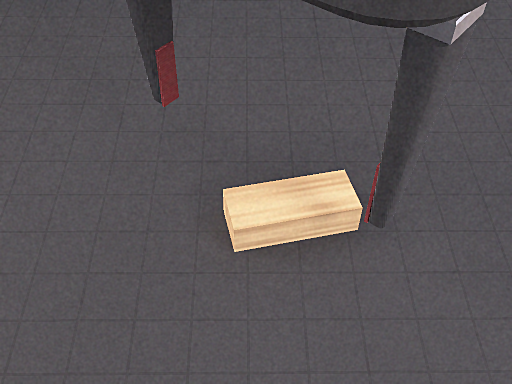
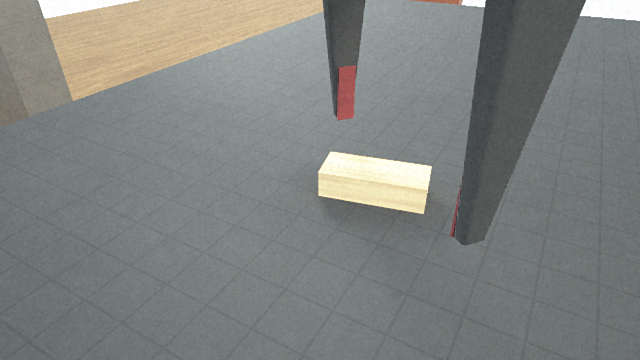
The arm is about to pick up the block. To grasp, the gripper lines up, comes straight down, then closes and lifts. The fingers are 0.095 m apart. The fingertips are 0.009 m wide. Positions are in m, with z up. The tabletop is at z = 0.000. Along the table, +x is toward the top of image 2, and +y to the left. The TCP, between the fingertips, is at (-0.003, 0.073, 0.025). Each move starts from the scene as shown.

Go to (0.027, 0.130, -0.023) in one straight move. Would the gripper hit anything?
Yes.

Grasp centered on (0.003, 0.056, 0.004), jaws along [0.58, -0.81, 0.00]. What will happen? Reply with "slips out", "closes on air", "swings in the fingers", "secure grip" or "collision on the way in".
slips out

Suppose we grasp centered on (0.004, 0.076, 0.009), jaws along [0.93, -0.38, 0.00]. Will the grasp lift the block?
Yes

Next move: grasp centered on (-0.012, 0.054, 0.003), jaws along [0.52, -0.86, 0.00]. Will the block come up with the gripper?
No.

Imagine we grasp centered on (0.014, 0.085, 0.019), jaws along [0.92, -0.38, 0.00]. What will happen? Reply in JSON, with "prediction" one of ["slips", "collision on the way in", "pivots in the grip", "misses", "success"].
{"prediction": "misses"}

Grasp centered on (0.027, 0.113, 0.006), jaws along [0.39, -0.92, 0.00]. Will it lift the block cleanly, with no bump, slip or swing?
No

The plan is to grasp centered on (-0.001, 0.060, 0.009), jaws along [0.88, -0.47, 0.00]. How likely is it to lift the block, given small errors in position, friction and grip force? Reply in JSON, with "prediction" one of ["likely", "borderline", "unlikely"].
{"prediction": "likely"}

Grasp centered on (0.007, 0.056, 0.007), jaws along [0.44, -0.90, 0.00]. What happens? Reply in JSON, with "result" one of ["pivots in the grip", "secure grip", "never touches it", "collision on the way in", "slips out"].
{"result": "slips out"}

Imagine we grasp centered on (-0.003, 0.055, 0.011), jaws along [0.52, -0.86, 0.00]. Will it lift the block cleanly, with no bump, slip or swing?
No

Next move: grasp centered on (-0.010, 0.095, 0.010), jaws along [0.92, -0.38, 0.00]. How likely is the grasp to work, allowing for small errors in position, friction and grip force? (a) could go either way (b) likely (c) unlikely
a

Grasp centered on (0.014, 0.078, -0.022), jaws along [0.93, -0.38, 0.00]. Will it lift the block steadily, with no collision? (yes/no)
no
